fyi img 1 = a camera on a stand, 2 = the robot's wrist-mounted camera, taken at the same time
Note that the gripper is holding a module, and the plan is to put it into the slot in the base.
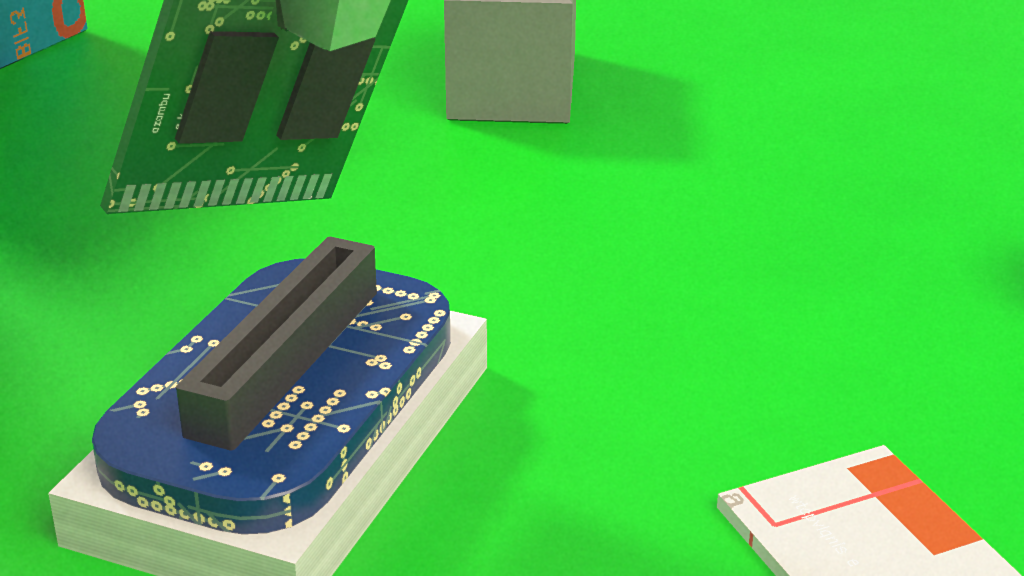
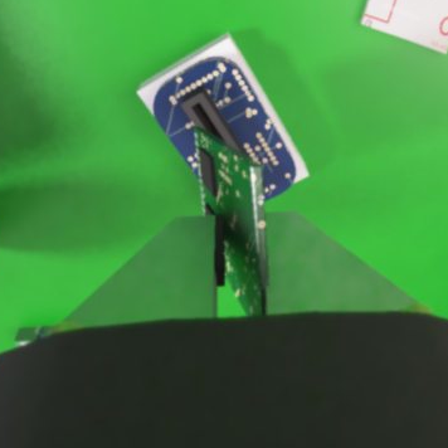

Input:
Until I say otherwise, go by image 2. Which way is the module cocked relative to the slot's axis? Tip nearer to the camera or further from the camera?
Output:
further
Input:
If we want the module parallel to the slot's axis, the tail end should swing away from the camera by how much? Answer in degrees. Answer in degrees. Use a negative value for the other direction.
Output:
18
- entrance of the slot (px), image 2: [225, 150]
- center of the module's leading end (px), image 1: [221, 203]
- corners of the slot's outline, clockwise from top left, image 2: [190, 107], [199, 102], [257, 189], [249, 193]
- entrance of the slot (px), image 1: [282, 312]
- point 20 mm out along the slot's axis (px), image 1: [269, 165]
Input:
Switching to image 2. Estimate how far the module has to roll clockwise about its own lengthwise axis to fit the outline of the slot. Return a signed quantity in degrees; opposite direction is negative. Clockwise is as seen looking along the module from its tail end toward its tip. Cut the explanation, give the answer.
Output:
-27
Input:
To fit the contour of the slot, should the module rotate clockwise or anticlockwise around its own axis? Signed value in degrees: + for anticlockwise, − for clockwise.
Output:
27
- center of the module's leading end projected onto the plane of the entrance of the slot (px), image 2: [204, 161]
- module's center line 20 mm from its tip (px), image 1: [272, 57]
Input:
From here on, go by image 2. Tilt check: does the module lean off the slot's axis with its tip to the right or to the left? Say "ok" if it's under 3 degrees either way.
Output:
left
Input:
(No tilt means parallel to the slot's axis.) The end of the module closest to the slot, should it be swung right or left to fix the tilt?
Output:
It should be swung right.
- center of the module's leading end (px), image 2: [203, 185]
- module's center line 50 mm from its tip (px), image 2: [260, 260]
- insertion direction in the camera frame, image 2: [-0.01, -0.51, 0.86]
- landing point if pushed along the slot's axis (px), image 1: [231, 299]
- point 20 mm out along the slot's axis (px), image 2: [226, 187]
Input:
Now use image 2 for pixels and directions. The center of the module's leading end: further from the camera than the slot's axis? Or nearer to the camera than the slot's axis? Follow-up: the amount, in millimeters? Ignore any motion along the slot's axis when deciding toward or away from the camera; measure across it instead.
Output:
further, 3.6 mm
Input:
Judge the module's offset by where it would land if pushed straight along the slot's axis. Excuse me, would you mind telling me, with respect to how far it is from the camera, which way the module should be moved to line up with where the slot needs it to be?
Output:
Nearer the camera
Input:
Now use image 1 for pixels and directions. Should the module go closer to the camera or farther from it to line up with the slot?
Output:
Closer
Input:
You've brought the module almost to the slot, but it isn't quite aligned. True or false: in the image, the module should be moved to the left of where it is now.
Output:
False
